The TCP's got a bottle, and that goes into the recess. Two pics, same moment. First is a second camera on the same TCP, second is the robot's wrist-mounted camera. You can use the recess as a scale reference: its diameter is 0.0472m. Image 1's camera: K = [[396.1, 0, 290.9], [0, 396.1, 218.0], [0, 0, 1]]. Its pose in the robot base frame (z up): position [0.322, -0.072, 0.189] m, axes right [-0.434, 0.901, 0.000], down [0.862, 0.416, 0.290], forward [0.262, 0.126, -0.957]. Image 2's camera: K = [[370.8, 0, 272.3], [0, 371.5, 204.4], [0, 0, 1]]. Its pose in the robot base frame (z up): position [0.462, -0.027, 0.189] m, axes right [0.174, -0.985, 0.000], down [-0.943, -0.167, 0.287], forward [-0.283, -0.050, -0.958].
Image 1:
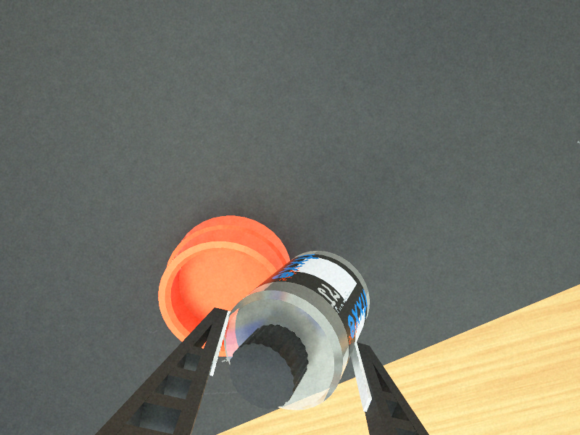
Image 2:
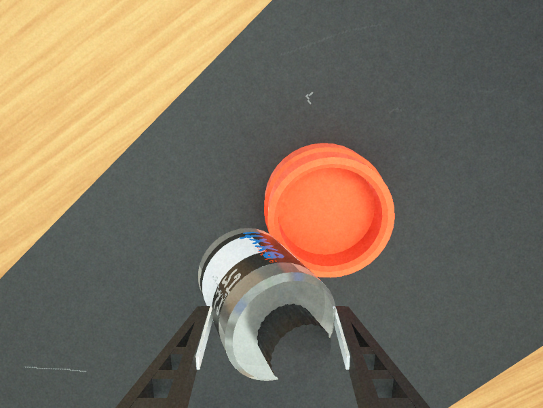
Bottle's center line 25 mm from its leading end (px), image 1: [303, 321]
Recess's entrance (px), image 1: [222, 301]
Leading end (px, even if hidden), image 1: [322, 295]
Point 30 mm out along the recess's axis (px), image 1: [209, 341]
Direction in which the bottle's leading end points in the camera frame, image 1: [0.35, -0.19, 0.92]
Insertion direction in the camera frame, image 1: [0.00, -0.29, 0.96]
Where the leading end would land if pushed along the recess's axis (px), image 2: [243, 260]
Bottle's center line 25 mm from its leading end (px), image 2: [260, 296]
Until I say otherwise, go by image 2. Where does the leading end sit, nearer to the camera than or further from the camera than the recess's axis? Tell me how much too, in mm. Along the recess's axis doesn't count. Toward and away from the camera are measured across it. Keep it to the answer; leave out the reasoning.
16 mm further
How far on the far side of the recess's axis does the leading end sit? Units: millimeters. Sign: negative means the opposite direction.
16
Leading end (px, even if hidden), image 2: [242, 269]
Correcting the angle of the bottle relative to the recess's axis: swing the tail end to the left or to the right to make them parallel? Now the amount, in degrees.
21° left
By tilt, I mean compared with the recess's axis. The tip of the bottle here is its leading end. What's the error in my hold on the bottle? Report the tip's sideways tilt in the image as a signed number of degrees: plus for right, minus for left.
-21°
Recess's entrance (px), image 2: [331, 220]
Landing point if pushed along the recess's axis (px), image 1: [321, 285]
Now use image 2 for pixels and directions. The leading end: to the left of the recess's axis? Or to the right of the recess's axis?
Left
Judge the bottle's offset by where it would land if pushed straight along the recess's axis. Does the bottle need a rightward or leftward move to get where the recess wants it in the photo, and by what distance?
Rightward, 41 mm
